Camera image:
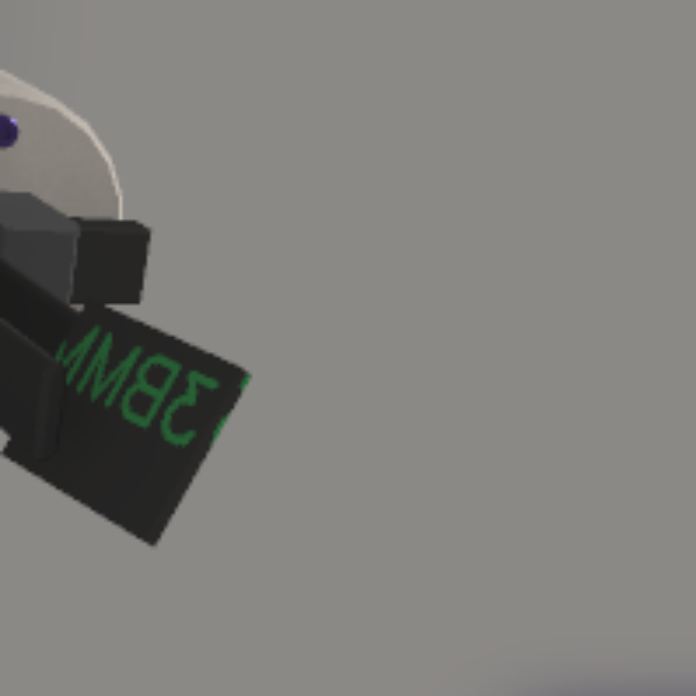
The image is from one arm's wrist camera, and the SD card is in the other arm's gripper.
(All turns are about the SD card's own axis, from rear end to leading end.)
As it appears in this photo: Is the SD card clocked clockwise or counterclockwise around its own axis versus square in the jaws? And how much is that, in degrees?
Clockwise, 30°
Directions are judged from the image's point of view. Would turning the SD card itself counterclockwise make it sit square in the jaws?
Yes
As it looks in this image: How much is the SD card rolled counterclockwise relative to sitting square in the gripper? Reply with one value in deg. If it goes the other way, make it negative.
-30
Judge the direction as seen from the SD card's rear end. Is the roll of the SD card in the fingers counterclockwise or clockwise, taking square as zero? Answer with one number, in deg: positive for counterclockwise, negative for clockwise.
30
